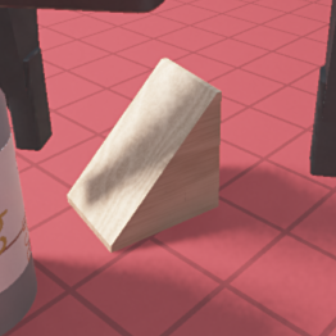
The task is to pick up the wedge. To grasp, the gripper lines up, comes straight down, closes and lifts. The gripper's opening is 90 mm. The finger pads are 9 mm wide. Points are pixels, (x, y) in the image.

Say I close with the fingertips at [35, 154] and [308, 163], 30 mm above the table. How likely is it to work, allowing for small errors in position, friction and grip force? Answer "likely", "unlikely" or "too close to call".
unlikely
